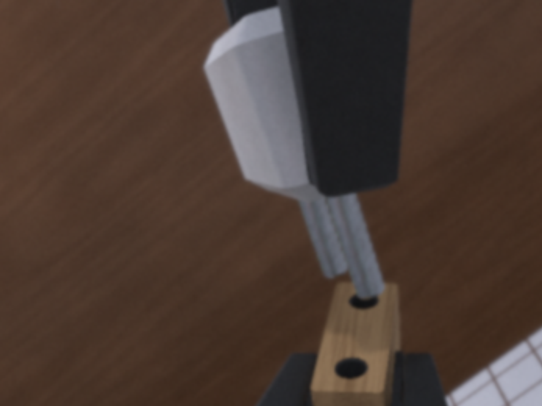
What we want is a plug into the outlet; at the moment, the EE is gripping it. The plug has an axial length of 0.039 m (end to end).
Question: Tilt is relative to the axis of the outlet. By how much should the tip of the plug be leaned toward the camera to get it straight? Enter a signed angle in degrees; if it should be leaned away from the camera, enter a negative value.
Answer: -18°

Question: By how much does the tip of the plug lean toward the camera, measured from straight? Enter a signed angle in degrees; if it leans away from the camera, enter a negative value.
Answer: 18°

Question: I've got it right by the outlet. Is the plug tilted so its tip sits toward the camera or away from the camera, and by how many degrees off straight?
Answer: Tip toward the camera, 18°

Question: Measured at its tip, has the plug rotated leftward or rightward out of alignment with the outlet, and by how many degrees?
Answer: Rightward, 13°

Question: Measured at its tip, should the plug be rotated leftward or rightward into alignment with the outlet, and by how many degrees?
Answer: Leftward, 13°

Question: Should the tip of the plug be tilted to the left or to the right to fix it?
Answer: The tip should be tilted to the left.
